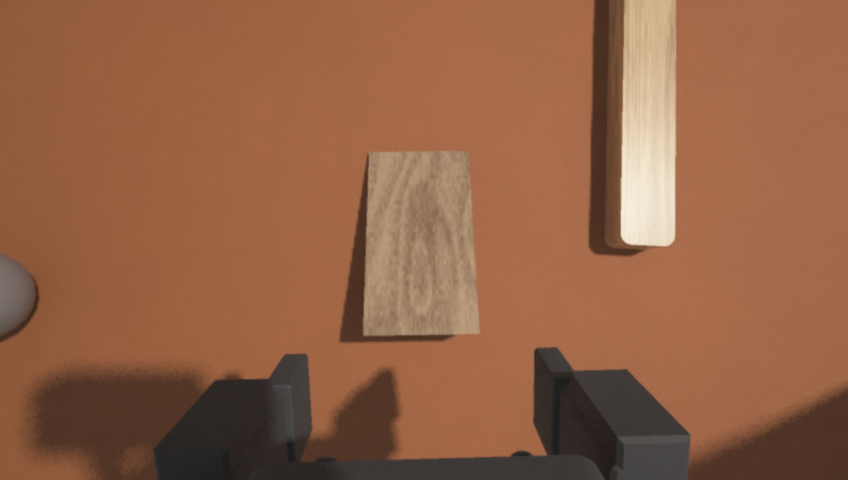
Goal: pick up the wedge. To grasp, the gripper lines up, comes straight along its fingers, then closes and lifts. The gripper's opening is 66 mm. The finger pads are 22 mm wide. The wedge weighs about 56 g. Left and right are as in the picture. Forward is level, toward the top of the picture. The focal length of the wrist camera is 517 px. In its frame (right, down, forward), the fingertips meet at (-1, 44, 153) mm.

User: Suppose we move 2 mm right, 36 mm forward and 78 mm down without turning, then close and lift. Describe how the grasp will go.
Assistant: The fingers miss it, and close on air.

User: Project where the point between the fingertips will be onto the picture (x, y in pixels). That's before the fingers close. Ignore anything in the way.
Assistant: (425, 275)

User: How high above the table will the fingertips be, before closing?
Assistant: 37 mm
